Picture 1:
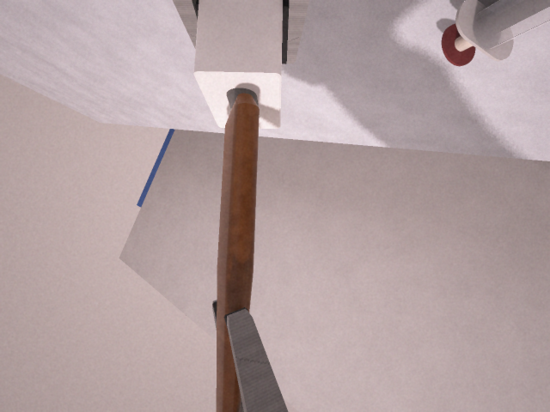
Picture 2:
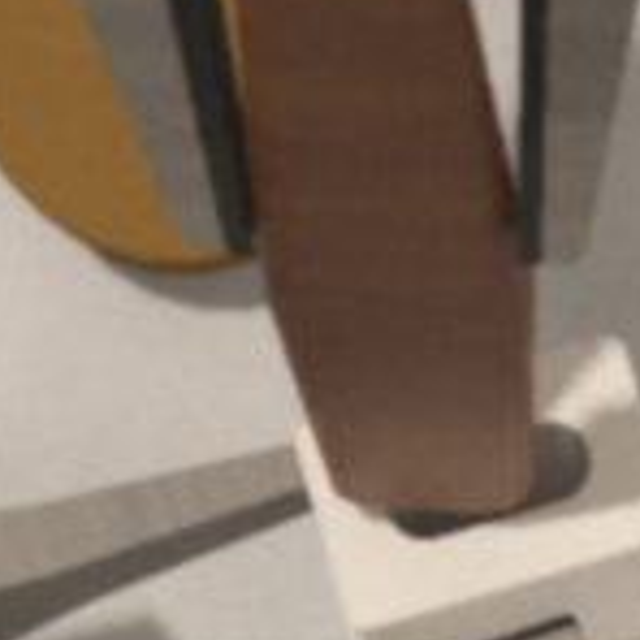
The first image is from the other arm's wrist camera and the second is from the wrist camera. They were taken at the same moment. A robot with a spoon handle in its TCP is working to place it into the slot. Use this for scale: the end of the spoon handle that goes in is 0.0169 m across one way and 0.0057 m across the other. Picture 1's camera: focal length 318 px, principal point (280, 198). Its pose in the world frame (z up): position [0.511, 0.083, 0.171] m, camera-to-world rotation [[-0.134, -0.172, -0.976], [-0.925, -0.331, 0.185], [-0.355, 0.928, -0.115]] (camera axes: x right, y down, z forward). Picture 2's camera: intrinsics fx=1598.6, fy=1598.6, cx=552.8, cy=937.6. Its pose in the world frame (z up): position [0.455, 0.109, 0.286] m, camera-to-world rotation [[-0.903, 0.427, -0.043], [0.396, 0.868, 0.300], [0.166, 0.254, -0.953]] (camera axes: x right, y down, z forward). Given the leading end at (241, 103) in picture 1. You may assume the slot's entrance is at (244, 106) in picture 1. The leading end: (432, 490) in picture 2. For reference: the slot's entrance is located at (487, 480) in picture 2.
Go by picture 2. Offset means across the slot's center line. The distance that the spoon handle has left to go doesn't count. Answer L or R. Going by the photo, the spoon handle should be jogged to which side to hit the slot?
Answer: R
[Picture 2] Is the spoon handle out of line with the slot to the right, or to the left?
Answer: left
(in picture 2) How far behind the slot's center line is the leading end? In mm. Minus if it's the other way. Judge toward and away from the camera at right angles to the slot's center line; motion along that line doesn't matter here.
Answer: -1
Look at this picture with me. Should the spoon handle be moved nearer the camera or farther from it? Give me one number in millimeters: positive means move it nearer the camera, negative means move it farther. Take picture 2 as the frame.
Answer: -1 mm
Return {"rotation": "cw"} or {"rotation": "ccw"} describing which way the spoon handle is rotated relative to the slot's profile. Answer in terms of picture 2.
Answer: {"rotation": "cw"}
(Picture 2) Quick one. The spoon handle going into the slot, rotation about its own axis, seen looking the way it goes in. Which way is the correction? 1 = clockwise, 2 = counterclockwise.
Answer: 2
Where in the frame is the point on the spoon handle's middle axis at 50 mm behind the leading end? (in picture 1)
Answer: (231, 321)
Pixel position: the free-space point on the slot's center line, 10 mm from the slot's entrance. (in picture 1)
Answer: (242, 143)
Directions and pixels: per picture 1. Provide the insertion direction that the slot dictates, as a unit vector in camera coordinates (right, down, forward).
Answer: [0.02, -0.99, 0.17]
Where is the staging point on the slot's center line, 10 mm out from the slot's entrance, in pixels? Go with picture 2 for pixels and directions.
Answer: (484, 438)
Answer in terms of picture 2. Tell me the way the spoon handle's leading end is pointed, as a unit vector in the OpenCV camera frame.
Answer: [-0.02, 0.05, 1.00]
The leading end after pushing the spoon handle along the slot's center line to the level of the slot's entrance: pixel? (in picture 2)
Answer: (433, 496)
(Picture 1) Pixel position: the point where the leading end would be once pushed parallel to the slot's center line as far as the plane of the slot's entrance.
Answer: (242, 97)
